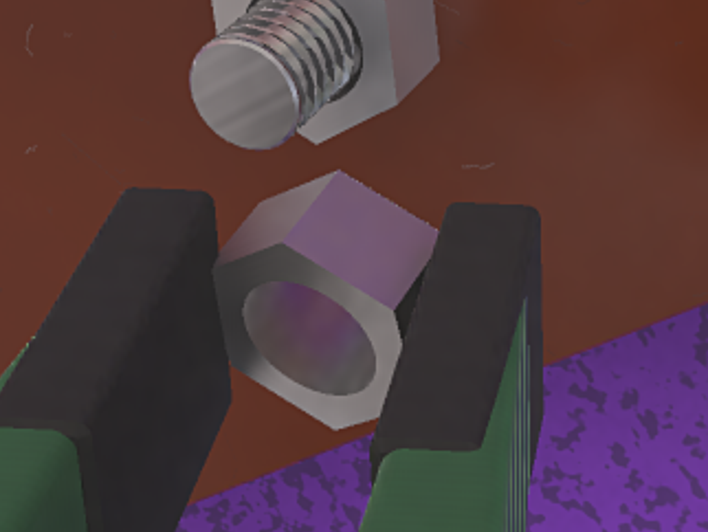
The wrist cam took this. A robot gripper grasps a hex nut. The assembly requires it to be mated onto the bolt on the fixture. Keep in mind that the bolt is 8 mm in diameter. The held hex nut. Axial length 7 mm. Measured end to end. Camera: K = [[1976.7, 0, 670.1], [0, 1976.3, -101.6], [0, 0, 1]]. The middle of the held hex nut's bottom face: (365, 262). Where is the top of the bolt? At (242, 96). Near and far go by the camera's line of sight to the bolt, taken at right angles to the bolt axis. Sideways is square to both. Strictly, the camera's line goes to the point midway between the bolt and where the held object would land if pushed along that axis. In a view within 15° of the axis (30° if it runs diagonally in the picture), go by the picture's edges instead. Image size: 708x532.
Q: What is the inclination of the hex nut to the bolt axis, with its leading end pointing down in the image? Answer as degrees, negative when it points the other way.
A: -5
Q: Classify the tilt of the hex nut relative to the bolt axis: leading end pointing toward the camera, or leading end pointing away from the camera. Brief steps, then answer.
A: Leading end at (365, 262)
10 mm back along its center line: (280, 378)
If it were straight, that would be at (284, 354)
The difference has a component of 21.8 px away from the camera
At about 12.89 px/mm, that's 21.8 / 12.89 = 1.7 mm
Its rear end leans asin(1.7 / 10) = 10° that way, so its leading end points toward the camera
Answer: toward
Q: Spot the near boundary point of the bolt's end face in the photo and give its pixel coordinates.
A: (275, 61)
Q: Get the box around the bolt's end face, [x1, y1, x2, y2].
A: [187, 40, 297, 151]
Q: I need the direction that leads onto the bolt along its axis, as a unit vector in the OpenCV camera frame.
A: [0.32, -0.36, 0.88]
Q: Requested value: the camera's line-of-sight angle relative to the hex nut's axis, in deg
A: 53°
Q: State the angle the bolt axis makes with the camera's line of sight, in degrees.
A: 42°
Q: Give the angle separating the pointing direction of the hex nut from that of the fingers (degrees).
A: 20°
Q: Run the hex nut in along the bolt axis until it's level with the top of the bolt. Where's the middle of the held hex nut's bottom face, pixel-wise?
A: (386, 238)
